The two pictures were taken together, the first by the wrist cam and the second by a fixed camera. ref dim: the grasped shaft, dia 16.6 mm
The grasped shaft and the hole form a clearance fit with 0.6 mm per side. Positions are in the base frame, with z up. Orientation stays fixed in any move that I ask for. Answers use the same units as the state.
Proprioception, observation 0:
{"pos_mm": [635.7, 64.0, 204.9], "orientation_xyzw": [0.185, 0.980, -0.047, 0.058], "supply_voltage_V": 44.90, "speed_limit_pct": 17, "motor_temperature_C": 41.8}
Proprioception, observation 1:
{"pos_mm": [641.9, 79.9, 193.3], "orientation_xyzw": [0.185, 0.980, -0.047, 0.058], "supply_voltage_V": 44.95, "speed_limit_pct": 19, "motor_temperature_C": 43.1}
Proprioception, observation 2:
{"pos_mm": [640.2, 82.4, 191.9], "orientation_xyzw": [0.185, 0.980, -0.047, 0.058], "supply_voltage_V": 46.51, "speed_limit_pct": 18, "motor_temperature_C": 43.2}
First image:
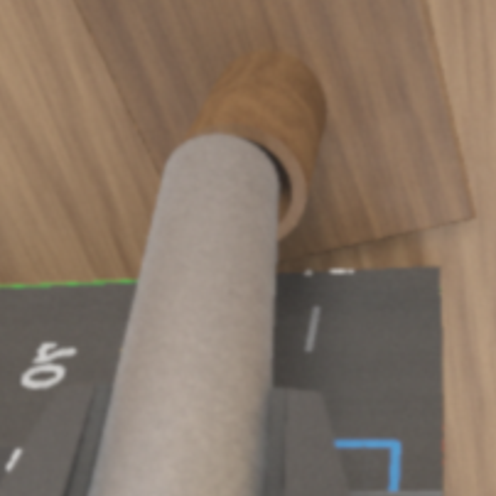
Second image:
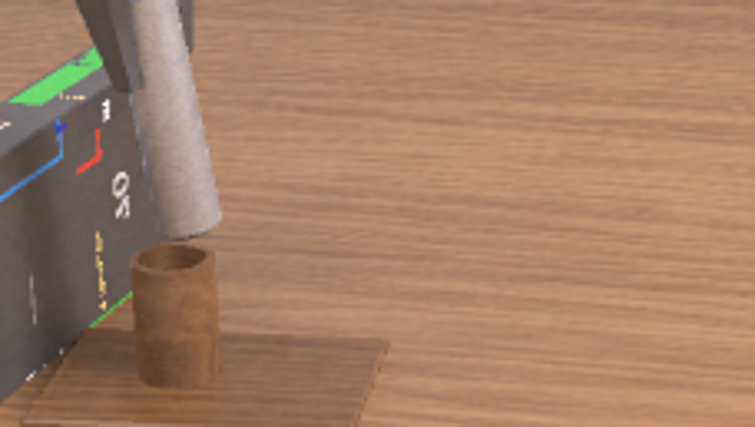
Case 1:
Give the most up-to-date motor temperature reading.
43.2 C
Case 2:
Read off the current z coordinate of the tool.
191.9 mm
